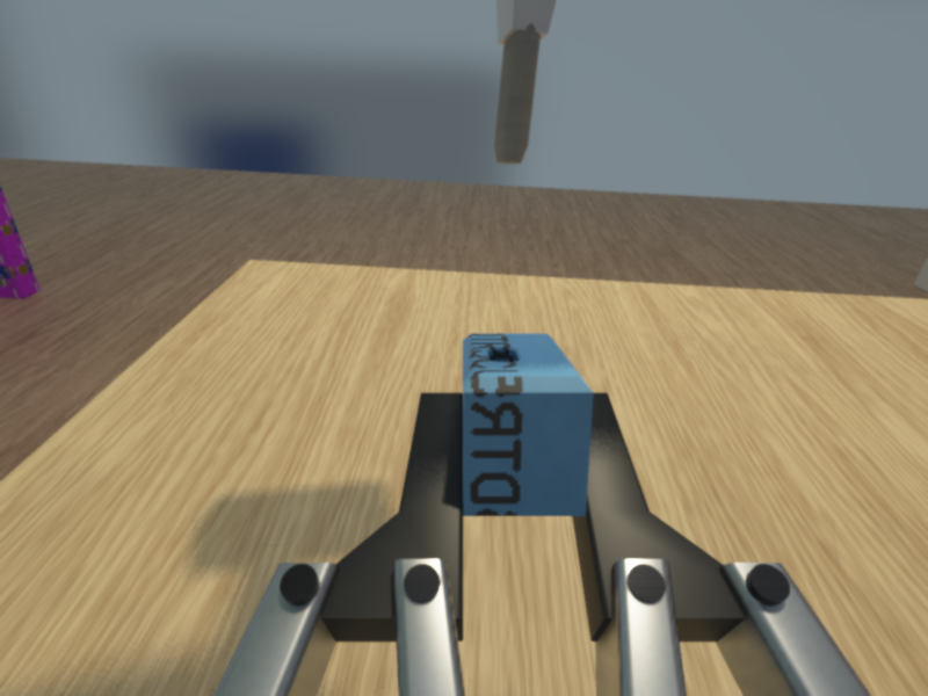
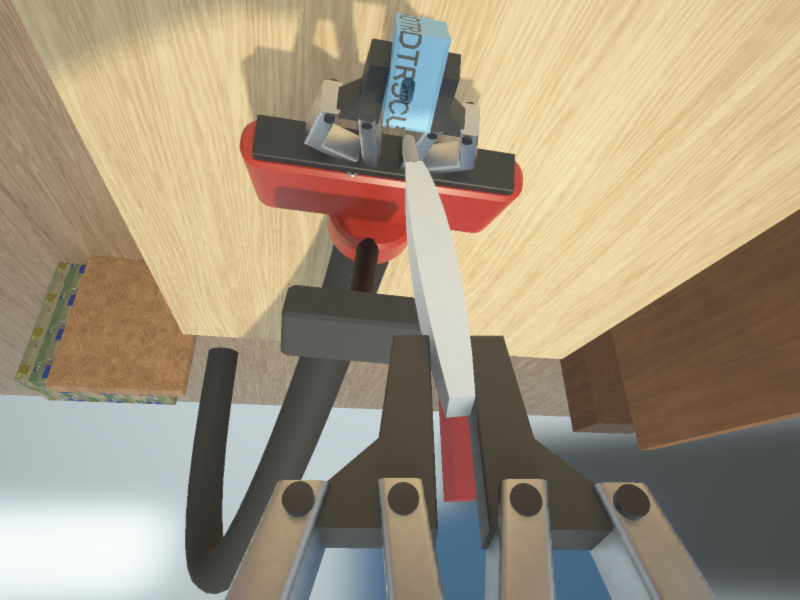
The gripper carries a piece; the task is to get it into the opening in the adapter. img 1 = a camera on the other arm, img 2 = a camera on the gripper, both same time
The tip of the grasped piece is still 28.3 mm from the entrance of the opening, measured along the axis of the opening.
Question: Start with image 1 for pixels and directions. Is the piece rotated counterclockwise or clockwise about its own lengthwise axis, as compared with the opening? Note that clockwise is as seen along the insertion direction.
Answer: counterclockwise

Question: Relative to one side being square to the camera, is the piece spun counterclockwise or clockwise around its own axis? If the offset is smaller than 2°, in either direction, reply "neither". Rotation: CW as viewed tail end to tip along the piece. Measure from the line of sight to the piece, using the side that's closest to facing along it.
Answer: counterclockwise

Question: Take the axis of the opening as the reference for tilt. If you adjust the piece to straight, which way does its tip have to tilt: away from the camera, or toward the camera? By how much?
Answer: Toward the camera, 2.2 degrees

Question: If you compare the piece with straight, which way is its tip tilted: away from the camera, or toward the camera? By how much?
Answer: Away from the camera, 2.2 degrees

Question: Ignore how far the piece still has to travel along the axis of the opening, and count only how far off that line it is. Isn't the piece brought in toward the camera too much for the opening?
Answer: Yes

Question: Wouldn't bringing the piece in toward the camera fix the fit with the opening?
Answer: No

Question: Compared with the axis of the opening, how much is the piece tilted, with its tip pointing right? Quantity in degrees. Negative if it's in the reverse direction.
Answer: -5.2

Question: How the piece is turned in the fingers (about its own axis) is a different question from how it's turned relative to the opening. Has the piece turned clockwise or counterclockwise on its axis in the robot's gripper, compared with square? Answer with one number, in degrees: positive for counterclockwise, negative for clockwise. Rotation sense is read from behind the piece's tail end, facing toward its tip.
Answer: -0.3
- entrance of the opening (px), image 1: [503, 354]
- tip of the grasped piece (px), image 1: [508, 162]
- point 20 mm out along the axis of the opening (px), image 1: [505, 223]
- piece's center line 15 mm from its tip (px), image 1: [521, 42]
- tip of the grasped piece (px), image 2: [407, 143]
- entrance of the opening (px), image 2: [407, 91]
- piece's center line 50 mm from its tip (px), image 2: [431, 262]
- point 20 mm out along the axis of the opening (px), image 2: [409, 119]
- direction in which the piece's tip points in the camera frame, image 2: [-0.10, -0.76, 0.64]
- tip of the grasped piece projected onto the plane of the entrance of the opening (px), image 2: [405, 102]
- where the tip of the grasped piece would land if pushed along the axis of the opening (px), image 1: [504, 359]

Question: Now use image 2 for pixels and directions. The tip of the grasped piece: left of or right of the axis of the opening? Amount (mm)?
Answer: left, 0.9 mm

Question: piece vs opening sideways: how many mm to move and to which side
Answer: 0.9 mm, right

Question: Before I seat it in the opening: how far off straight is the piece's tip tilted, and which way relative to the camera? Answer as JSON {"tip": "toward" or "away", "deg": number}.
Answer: {"tip": "toward", "deg": 3.8}

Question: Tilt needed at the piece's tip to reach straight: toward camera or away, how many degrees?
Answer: Away, 3.8°
